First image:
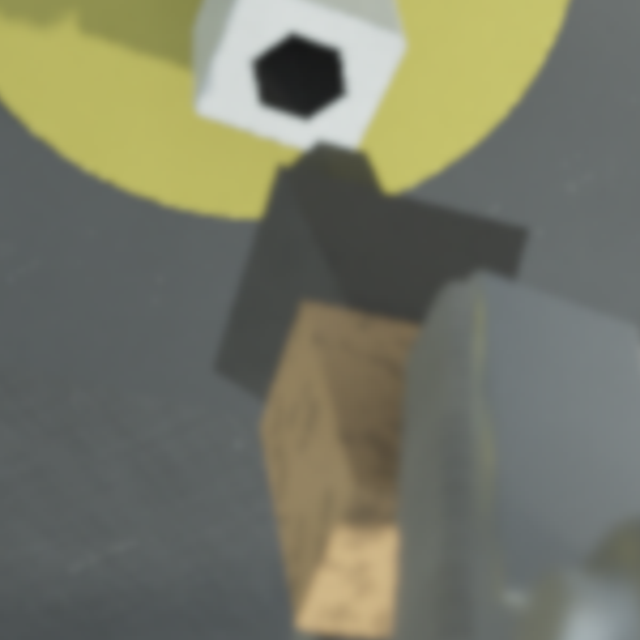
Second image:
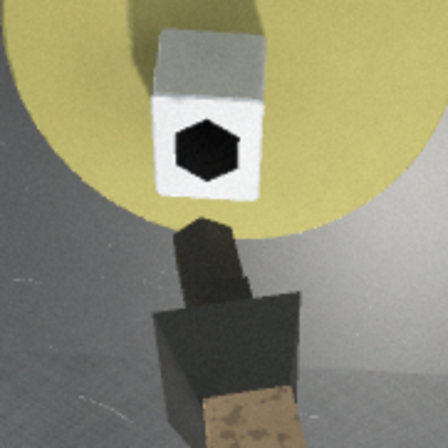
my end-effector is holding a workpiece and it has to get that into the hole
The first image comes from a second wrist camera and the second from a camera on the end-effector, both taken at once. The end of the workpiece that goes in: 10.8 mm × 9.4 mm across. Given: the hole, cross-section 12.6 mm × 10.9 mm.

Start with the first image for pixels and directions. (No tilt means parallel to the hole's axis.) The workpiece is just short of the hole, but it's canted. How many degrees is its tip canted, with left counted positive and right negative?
+5.3°
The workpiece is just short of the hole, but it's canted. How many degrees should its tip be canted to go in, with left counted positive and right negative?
-5.3°
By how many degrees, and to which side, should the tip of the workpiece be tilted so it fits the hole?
5.3° to the right
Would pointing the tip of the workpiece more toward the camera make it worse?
No
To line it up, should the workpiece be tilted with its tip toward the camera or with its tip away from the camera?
Tilt it 11.5° with its tip toward the camera.
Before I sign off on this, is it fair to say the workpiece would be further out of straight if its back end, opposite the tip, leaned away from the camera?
No
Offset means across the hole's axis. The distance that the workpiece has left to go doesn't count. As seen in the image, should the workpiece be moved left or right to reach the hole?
Left
